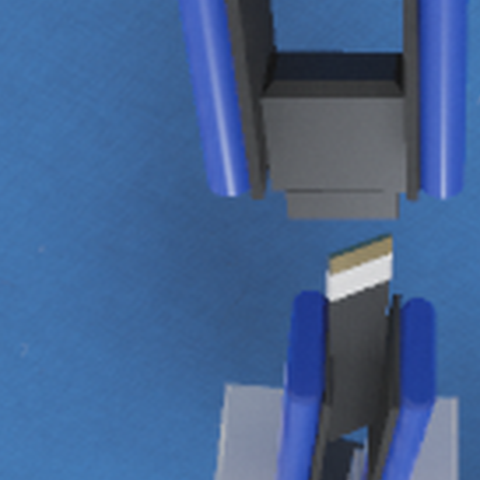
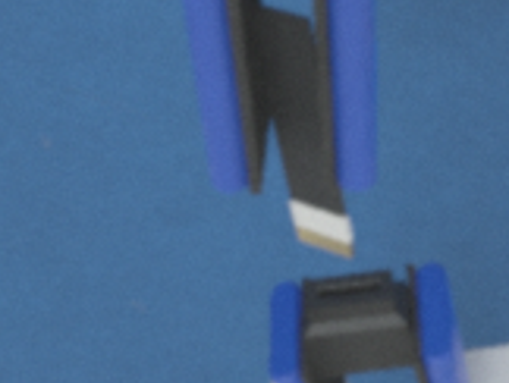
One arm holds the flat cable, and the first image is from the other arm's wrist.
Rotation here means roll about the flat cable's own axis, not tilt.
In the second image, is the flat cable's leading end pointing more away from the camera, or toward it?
away
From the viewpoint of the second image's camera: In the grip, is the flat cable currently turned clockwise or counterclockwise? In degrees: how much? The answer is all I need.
clockwise, 27 deg
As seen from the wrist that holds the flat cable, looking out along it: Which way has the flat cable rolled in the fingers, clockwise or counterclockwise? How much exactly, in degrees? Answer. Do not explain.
clockwise, 27 deg
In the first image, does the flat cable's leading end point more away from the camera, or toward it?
toward
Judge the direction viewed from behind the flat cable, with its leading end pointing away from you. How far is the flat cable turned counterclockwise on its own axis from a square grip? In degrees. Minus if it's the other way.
-27
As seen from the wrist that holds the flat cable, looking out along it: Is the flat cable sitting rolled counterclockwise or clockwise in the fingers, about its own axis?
clockwise
